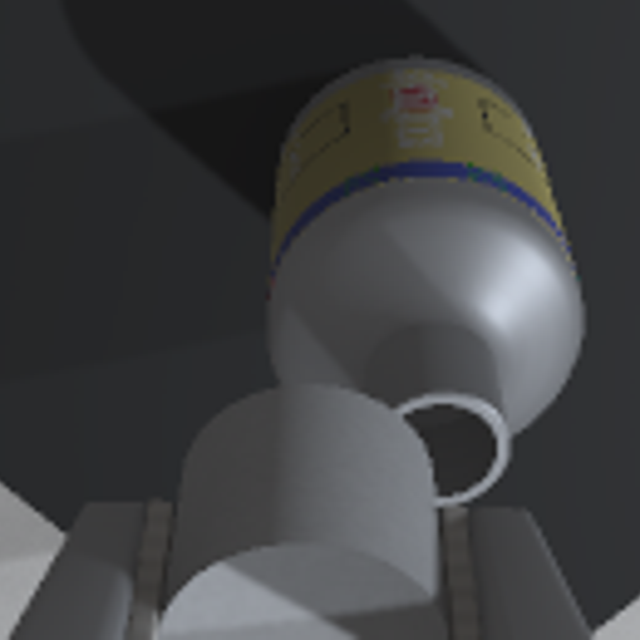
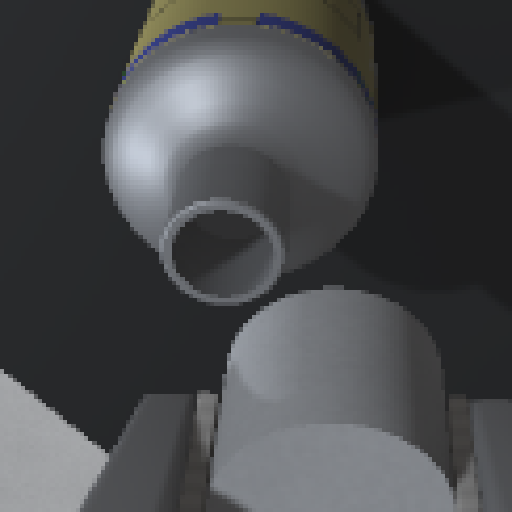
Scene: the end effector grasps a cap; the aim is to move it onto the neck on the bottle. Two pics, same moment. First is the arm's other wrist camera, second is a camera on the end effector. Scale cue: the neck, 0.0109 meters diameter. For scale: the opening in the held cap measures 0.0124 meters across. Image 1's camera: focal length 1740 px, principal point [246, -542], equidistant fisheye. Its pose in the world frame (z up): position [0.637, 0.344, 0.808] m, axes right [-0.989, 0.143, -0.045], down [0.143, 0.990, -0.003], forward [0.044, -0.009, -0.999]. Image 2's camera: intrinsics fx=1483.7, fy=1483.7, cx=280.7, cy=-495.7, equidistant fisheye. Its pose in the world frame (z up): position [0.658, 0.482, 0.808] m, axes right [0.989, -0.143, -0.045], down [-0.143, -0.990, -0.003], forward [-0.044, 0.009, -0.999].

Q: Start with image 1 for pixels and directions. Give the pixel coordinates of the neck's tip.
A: [439, 451]
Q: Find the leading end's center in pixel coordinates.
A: [307, 484]
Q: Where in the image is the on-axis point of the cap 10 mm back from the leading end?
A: [305, 566]
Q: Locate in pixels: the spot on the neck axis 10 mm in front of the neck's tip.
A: [446, 523]
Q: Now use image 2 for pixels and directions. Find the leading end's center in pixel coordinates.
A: [333, 374]
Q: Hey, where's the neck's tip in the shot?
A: [222, 254]
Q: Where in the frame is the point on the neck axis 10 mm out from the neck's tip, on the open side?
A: [212, 311]
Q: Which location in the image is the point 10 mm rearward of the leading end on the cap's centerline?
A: [332, 443]
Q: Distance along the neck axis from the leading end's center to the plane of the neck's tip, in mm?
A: 12 mm
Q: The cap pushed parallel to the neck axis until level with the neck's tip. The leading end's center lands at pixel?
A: [335, 302]
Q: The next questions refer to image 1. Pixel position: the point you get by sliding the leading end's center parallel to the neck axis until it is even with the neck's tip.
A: [309, 400]
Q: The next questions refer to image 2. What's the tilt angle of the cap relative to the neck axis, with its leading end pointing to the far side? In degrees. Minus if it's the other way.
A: 0
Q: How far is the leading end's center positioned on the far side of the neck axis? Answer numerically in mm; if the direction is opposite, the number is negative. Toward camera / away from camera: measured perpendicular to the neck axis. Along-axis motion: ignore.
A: 4
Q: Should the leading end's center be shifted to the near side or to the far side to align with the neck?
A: Near side
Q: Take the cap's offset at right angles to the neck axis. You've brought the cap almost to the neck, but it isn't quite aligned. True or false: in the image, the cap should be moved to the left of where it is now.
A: True
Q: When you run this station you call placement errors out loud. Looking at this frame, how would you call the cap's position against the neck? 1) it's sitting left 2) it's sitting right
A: 2
